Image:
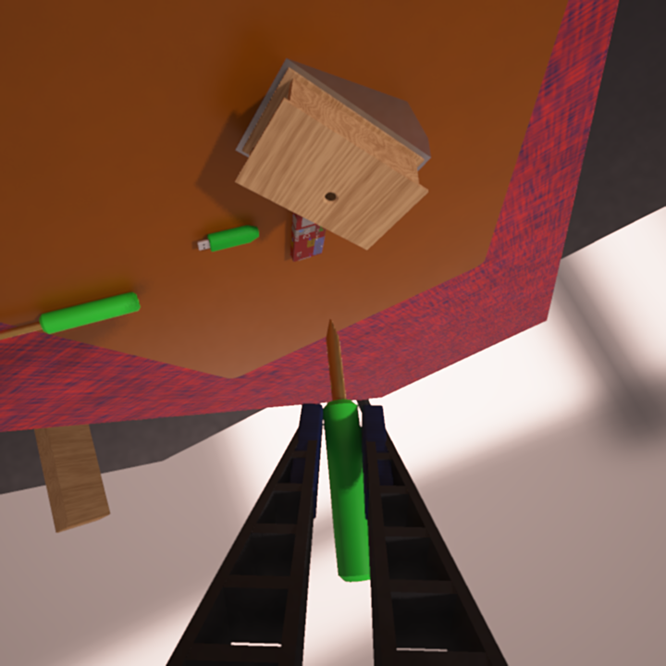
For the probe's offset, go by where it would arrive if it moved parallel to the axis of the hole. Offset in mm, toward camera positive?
-3.5 mm
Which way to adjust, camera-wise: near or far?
Near.
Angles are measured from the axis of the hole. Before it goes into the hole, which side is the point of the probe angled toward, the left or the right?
It's angled toward the left.
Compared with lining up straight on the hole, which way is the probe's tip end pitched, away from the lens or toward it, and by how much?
Toward the lens, 12°
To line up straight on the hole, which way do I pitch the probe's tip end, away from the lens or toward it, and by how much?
Away from the lens, 12°
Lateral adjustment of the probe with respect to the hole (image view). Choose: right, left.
Left
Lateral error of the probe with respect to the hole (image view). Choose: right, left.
Right
